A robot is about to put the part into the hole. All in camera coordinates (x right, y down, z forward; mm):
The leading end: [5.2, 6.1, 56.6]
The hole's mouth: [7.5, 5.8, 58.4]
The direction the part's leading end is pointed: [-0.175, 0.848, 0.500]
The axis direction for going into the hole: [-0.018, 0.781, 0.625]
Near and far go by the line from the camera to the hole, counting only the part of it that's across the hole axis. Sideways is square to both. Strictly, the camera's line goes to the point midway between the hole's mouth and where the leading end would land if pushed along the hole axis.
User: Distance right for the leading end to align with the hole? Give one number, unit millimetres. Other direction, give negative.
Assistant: 1.9
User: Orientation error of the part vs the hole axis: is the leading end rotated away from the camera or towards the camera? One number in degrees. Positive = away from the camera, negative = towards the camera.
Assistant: -10
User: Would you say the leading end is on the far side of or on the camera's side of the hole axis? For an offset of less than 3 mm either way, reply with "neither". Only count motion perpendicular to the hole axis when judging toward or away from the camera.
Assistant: neither
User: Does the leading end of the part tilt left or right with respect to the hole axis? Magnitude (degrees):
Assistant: 8° left
